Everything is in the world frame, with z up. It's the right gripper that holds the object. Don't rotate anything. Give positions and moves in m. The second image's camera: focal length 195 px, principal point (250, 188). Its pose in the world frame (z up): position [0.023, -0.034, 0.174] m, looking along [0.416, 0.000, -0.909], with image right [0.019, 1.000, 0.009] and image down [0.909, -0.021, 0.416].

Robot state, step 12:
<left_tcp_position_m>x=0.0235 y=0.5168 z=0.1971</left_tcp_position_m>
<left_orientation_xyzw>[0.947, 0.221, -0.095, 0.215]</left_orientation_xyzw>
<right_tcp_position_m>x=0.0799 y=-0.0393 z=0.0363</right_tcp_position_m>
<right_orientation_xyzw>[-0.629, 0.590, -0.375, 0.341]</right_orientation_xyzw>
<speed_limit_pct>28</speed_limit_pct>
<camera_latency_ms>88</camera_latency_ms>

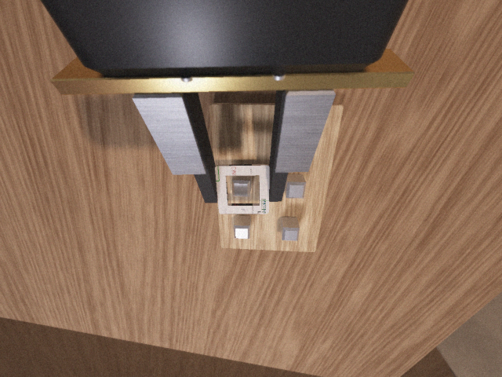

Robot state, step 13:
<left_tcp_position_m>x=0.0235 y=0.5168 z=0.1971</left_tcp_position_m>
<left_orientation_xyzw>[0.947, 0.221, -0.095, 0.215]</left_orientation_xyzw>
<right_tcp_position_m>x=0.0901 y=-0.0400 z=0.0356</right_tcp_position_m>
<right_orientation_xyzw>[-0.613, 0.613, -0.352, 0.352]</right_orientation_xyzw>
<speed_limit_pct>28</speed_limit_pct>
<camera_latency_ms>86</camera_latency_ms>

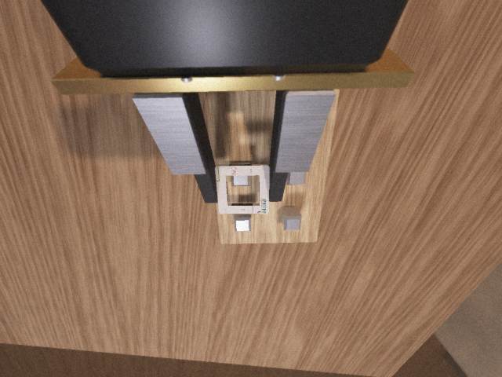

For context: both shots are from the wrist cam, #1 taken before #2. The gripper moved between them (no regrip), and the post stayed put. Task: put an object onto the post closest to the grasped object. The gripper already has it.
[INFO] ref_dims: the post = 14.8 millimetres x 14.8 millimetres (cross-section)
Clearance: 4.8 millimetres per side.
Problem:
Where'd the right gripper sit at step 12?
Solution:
x=0.0799 y=-0.0393 z=0.0363
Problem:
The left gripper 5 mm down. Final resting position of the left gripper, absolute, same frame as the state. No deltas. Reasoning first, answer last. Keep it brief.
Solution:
Now at x=0.0235 y=0.5168 z=0.1971
Move by x=0.0000 y=0.0000 z=-0.0050
x: 0.0235 + 0.0000 = 0.0235
y: 0.5168 + 0.0000 = 0.5168
z: 0.1971 - 0.0050 = 0.1921
Final answer: x=0.0235 y=0.5168 z=0.1921
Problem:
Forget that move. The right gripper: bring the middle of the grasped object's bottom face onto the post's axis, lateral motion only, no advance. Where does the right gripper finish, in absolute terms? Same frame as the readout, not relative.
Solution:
x=0.0849 y=-0.0422 z=0.0356
